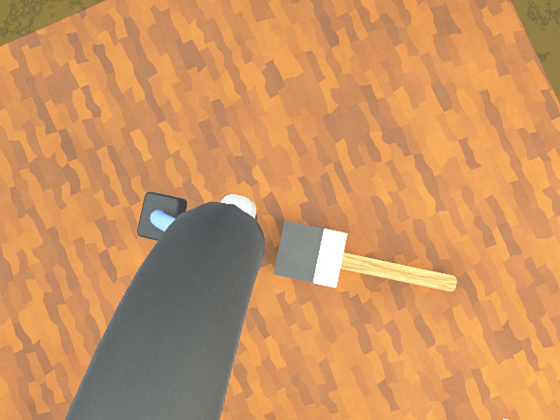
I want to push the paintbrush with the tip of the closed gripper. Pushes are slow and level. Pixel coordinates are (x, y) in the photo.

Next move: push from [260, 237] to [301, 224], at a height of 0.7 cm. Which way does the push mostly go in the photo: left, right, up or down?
right

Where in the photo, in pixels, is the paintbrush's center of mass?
[342, 260]

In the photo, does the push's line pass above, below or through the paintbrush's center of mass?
Above it

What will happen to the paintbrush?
It slides, and turns clockwise by about 10° (seen from above).
